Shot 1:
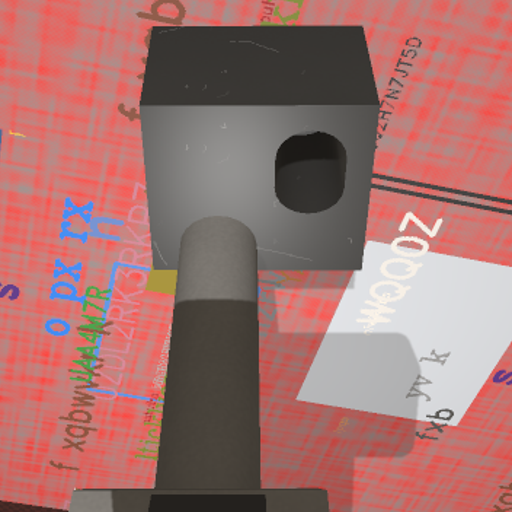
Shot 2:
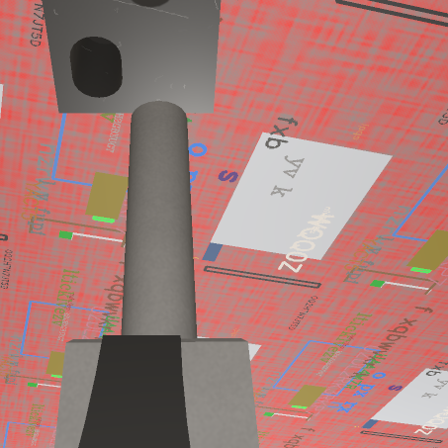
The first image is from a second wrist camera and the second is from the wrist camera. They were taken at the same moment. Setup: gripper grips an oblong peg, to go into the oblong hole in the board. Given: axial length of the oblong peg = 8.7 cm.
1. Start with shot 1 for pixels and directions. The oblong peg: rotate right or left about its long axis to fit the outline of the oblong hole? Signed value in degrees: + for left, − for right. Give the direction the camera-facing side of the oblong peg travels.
-2
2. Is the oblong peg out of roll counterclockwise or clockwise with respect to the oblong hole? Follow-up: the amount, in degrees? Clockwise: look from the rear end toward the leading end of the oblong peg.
2° counterclockwise
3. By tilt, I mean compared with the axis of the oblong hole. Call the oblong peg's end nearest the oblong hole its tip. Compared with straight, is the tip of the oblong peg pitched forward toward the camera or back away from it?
The tip is pitched back away from the camera.
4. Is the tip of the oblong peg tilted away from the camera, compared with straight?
Yes
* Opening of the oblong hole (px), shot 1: (310, 173)
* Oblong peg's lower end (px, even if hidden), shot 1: (219, 261)
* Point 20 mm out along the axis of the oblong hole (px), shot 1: (316, 239)
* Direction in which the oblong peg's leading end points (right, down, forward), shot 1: [0.04, -0.52, 0.85]
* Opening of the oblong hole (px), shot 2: (96, 68)
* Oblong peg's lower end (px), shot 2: (159, 129)
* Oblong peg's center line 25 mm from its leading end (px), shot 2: (159, 210)
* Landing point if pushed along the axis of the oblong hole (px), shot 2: (160, 68)
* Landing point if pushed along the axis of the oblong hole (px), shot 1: (222, 173)
